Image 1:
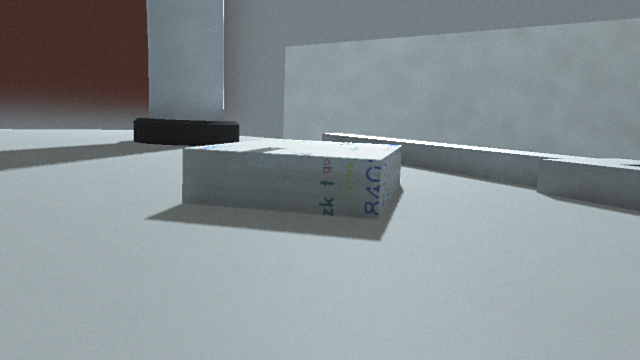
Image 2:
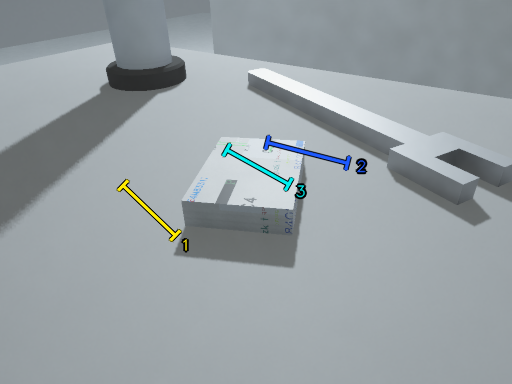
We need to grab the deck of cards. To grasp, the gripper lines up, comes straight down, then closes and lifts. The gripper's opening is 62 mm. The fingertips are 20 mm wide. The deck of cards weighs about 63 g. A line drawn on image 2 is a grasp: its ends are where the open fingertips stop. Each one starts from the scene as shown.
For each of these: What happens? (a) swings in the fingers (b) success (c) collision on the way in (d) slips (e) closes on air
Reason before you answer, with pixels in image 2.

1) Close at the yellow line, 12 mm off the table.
Open fingertips: (123, 185) and (175, 235)
Way in: clear.
Between the pads: nothing. They close 4 mm to the side of it.
Answer: e

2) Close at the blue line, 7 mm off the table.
Open fingertips: (267, 142) and (347, 163)
Way in: clear.
The fingers overlap it by 9 mm from their tips.
They meet a corner or a slope.
That's too steep for friction to hold.
Answer: d
